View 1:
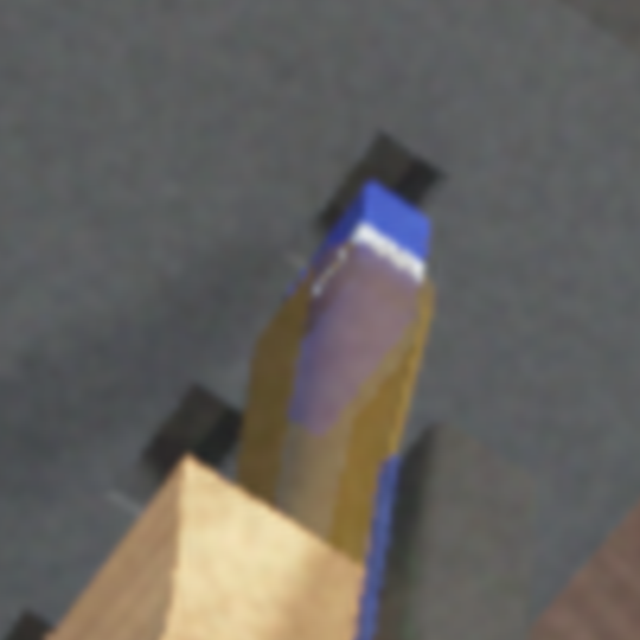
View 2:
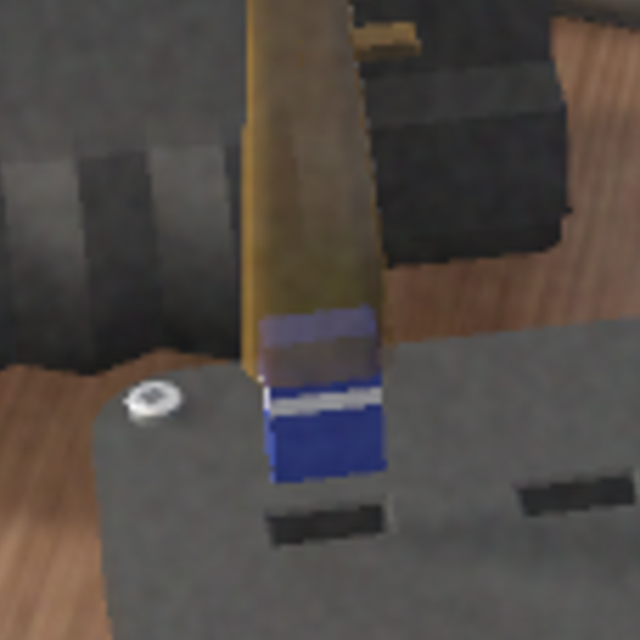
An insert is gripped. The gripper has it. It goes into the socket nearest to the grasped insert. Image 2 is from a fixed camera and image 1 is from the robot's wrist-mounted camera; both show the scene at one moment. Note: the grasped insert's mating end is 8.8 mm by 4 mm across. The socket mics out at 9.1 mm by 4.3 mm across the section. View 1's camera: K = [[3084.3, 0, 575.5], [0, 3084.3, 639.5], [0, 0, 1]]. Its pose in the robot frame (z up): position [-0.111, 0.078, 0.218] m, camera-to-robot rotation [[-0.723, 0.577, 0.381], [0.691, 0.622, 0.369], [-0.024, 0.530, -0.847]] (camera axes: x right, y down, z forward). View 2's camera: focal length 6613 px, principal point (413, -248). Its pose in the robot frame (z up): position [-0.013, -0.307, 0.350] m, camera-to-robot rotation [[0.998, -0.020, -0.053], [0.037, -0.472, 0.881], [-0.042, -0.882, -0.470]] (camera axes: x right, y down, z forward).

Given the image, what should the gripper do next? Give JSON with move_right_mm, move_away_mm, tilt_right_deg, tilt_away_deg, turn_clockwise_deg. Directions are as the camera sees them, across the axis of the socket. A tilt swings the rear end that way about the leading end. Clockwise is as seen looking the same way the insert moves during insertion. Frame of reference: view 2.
{"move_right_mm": 0.0, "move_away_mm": 0.0, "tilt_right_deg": 0, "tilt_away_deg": 0, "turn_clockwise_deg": 0}
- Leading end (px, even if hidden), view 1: (356, 256)
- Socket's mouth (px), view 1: (364, 217)
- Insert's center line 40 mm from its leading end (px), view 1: (283, 629)
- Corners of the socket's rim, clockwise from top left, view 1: (378, 137), (440, 178), (351, 294), (290, 254)
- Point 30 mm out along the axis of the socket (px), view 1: (315, 469)
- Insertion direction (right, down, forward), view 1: [0.02, -0.53, 0.85]
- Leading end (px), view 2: (327, 464)
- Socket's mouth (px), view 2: (330, 520)
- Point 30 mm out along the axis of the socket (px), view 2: (311, 194)
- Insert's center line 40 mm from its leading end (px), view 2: (298, 21)
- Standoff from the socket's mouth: 5.3 mm
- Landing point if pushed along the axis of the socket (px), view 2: (330, 520)
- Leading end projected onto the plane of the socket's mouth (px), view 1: (364, 217)
